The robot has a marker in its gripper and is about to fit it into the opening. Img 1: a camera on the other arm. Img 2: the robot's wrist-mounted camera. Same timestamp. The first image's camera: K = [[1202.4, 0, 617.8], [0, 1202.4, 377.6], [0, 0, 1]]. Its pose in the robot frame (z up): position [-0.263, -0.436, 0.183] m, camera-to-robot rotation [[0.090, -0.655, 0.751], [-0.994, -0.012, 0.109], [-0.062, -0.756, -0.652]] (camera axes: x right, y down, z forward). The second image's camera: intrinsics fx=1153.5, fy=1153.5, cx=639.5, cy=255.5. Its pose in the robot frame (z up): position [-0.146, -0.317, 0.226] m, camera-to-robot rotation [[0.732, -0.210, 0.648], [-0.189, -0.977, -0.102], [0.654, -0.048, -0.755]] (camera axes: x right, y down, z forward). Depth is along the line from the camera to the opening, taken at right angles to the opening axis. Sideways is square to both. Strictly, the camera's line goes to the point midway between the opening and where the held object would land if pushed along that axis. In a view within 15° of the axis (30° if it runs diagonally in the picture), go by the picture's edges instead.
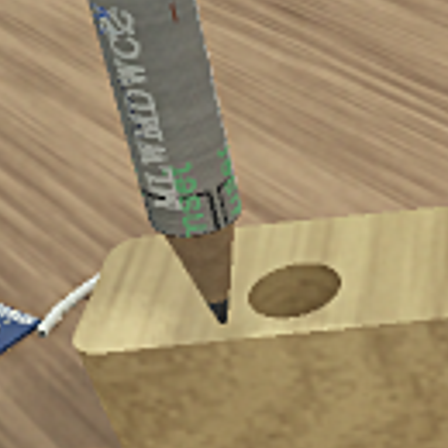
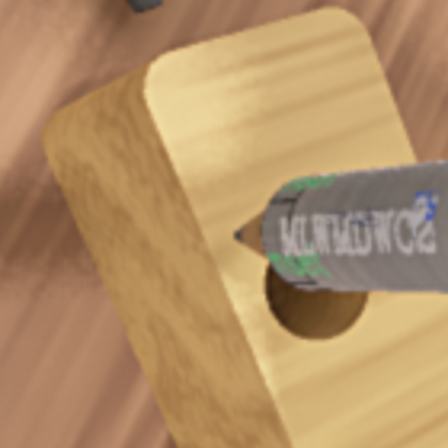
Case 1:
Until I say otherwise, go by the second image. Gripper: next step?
Tilt the marker's rear end 3° toward the top of the picture and 4° to the near side, pivoting on its leading end. Shift the marker 10 mm toward the bottom of the picture and 15 mm to the far side. Then slide it straight in.
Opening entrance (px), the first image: (294, 289)
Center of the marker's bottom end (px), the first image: (222, 321)
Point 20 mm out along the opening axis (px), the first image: (272, 215)
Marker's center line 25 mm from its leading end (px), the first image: (198, 221)
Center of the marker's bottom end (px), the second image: (238, 235)
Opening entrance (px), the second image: (318, 284)
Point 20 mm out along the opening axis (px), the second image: (369, 281)
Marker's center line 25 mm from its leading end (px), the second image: (309, 232)
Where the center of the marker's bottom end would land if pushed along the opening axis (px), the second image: (235, 236)
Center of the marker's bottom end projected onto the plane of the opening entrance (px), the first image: (224, 325)
